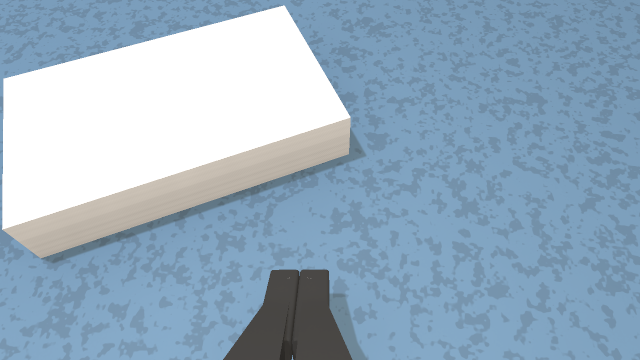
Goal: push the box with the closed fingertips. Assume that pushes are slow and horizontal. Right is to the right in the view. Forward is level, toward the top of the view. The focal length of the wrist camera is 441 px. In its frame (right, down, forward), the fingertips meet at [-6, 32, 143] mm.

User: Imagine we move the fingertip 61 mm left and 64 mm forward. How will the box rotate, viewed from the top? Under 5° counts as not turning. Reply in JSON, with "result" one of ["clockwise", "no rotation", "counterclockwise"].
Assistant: {"result": "clockwise"}

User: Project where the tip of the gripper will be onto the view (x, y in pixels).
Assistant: [154, 130]
